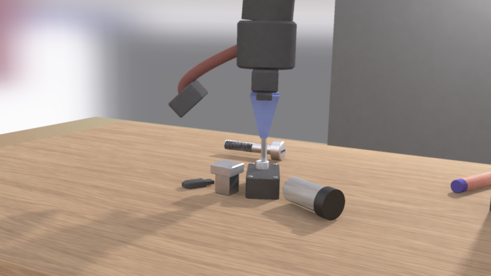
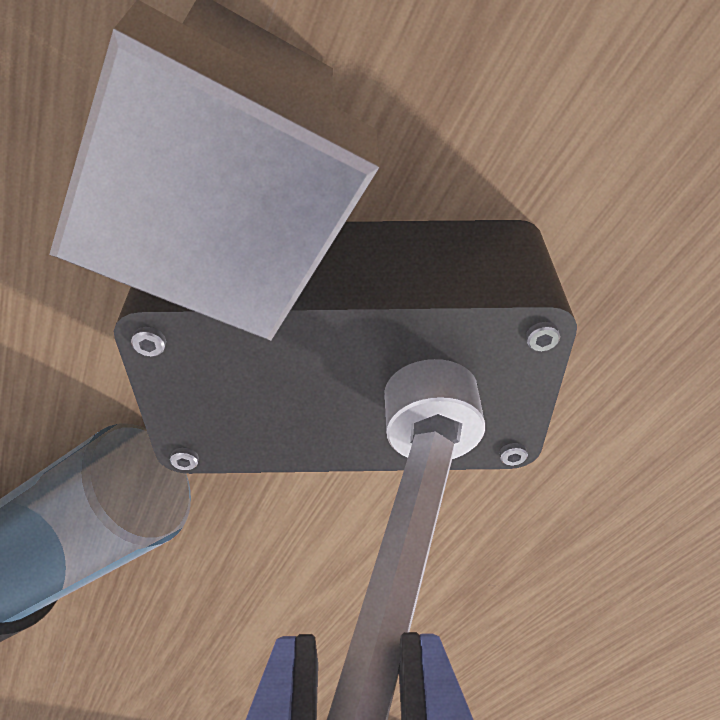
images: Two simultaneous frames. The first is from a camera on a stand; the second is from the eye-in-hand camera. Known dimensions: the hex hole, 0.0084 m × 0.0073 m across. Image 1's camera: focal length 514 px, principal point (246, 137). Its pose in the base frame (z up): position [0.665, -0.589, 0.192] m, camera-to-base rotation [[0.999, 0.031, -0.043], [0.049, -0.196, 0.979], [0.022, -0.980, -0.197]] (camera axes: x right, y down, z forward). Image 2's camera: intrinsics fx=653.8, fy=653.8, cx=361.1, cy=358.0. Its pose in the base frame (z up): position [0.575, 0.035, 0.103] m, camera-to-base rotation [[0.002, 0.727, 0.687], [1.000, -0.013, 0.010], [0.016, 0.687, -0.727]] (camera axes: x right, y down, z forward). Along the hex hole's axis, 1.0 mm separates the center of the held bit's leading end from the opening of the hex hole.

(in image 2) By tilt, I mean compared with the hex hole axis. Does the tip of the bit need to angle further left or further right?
Further left
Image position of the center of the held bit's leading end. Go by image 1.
(263, 160)
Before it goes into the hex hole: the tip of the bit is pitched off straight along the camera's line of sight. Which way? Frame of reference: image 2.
Away from the lens
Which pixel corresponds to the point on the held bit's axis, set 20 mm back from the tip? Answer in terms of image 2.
(405, 549)
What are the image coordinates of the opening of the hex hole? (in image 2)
(436, 433)
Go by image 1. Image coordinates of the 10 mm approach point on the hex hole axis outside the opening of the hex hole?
(262, 153)
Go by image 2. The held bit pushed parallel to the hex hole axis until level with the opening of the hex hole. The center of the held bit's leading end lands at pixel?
(433, 439)
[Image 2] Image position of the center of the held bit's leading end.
(434, 444)
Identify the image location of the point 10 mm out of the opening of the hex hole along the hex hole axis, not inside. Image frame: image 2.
(442, 483)
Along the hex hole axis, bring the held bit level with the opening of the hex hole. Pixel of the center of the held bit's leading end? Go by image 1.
(263, 161)
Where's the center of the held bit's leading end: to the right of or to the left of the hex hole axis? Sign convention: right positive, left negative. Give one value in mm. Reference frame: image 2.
-0.5
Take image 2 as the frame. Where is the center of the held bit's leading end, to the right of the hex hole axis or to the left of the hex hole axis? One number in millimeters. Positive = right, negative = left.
-0.5
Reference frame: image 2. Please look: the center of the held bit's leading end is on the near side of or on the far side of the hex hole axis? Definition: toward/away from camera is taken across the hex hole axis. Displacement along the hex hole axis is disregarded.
far side
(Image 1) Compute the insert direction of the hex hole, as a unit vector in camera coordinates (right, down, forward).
[-0.02, 0.98, 0.20]
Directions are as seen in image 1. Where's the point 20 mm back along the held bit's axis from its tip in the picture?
(264, 146)
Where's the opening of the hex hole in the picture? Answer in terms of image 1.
(262, 161)
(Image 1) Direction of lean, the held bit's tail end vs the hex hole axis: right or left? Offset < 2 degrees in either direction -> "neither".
neither
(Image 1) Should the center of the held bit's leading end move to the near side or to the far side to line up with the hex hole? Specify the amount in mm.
0.3 mm to the far side
